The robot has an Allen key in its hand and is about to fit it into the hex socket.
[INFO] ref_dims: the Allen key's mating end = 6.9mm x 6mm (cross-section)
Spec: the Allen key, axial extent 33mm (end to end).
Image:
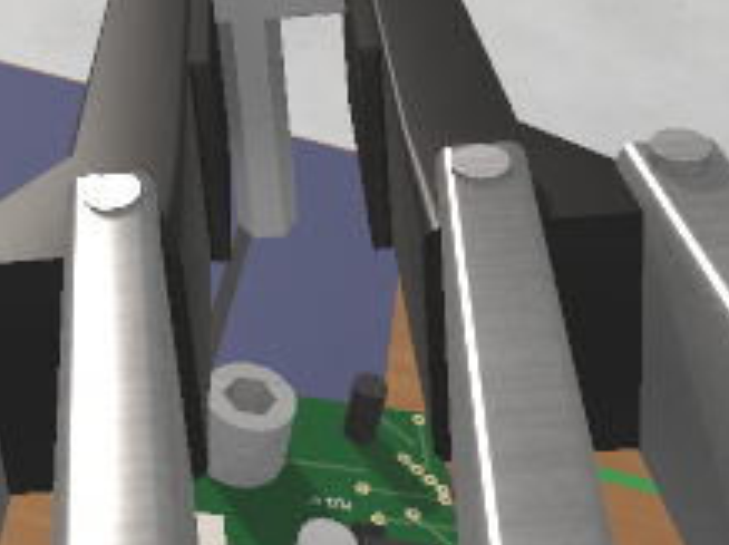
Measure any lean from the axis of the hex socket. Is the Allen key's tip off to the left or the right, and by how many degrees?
The right, 15°
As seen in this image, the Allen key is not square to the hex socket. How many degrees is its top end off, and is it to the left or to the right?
15 degrees, to the left
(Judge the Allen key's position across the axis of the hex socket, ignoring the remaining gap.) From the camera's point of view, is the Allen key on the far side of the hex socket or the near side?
The near side
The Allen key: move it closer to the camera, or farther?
Farther
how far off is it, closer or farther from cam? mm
closer, 8.0 mm
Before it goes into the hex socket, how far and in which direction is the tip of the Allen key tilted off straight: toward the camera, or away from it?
3° away from the camera
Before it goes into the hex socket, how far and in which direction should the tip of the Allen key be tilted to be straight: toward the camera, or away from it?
3° toward the camera
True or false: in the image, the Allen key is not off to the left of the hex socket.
False
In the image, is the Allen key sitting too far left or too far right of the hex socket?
Left
